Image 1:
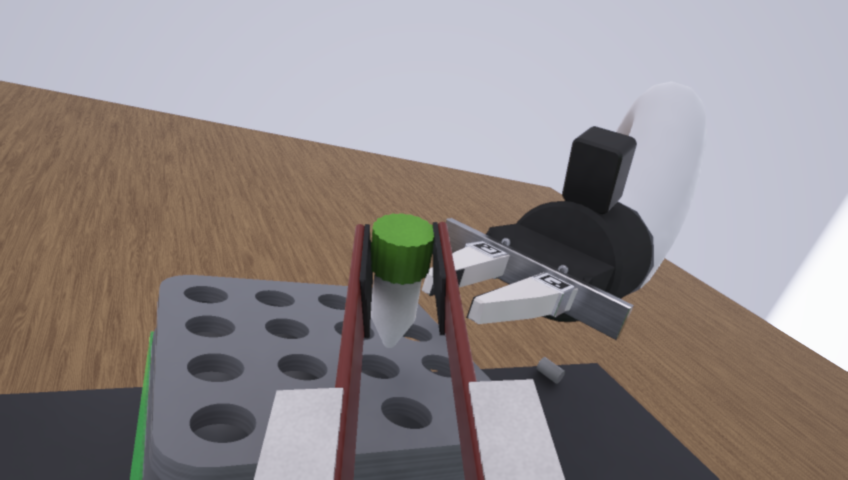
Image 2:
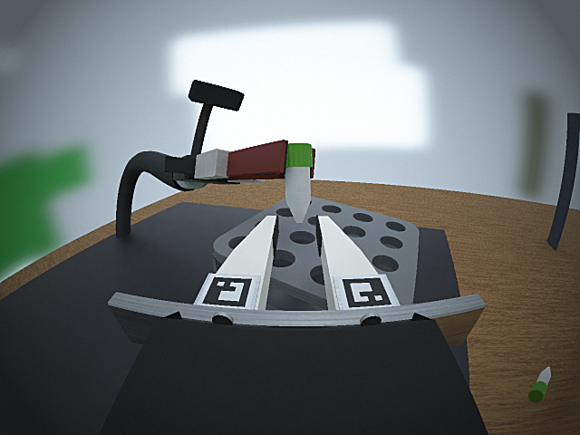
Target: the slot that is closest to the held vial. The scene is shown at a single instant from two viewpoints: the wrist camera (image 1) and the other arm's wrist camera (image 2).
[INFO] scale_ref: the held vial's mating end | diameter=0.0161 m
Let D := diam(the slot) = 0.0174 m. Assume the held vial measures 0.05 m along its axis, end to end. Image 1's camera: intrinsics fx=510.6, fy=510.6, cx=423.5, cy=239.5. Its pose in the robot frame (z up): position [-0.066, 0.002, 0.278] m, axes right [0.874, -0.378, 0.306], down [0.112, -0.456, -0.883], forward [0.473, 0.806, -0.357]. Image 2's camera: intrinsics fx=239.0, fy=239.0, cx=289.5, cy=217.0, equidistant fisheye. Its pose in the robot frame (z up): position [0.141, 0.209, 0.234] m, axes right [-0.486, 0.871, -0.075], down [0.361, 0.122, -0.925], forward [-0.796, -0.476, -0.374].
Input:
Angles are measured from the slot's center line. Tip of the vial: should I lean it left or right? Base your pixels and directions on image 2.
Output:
Left.
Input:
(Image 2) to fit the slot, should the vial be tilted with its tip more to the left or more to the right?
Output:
left
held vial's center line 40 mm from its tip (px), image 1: [401, 254]
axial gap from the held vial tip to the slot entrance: 1.1 cm
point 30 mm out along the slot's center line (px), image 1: [396, 293]
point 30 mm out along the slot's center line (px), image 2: [306, 195]
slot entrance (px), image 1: [377, 366]
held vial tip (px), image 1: [389, 344]
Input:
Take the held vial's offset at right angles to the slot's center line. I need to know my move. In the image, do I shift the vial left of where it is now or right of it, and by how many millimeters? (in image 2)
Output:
Right of it, 3 mm
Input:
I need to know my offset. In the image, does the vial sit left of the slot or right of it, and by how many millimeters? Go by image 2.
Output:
Left of it, 3 mm
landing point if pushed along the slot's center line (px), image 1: [382, 369]
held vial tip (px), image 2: [299, 222]
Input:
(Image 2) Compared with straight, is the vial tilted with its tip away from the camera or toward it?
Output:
It's tilted with its tip toward the camera.
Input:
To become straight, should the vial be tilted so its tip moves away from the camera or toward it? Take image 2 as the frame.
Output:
It should be tilted so its tip moves away from the camera.
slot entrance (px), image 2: [302, 237]
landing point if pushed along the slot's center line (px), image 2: [298, 236]
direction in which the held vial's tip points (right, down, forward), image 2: [0.04, 0.99, 0.14]
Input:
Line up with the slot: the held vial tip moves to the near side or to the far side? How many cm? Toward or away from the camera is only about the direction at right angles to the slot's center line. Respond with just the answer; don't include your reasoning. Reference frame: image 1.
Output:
far side, 0.2 cm
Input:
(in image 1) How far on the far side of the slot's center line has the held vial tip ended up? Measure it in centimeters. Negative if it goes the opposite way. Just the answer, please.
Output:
-0.2
